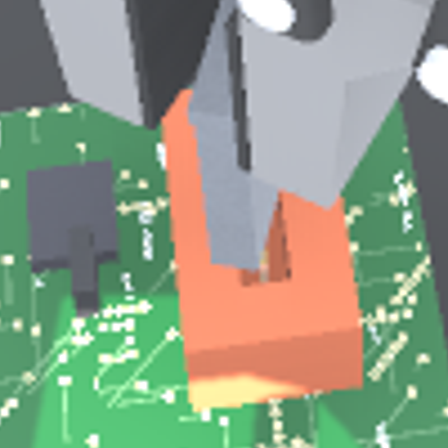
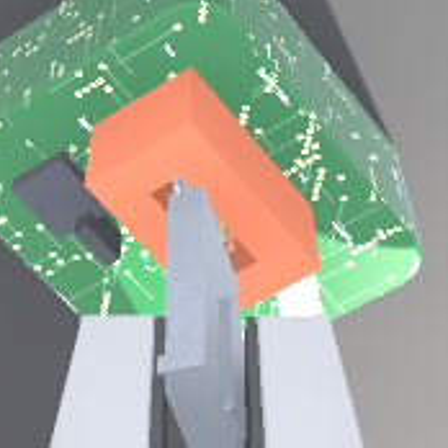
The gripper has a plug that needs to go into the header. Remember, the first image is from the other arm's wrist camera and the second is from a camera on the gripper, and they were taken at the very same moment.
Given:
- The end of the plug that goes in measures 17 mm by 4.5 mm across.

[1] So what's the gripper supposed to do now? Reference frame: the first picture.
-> Twist the plug 20 degrees anticlockwise, as seen from its tail end. Then guide it straight in.
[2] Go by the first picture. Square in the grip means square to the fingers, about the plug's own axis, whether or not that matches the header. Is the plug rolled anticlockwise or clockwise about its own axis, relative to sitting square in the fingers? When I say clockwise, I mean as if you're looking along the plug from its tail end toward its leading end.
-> Anticlockwise
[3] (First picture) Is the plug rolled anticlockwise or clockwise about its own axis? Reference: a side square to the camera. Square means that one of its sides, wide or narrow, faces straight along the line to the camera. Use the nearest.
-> Clockwise
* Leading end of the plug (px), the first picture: (255, 192)
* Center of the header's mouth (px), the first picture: (256, 204)
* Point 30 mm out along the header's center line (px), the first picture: (239, 19)
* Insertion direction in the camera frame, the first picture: [-0.01, 0.69, 0.72]
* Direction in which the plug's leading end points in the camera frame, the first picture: [-0.01, 0.69, 0.72]
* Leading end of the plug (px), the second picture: (204, 239)
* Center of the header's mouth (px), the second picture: (204, 228)
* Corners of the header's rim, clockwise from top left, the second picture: (149, 193), (180, 176), (258, 261), (227, 278)
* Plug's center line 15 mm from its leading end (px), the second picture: (205, 338)
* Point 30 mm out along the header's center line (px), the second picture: (206, 444)
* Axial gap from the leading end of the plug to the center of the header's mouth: 2.1 mm
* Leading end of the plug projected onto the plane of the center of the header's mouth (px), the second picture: (204, 227)
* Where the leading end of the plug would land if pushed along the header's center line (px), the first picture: (256, 203)
